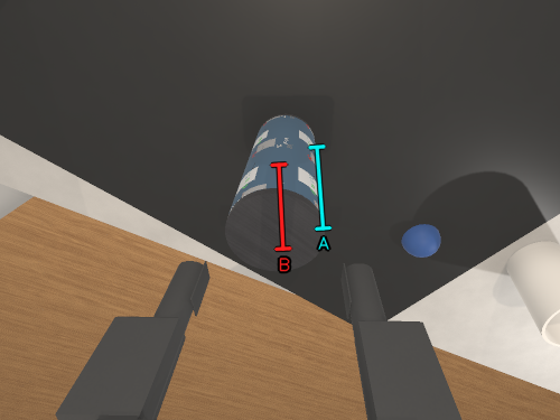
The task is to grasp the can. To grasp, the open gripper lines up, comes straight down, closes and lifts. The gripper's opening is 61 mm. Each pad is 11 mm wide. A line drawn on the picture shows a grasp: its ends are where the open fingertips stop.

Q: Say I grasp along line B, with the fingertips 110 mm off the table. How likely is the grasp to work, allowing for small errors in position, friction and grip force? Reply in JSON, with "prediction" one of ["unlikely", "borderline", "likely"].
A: {"prediction": "likely"}
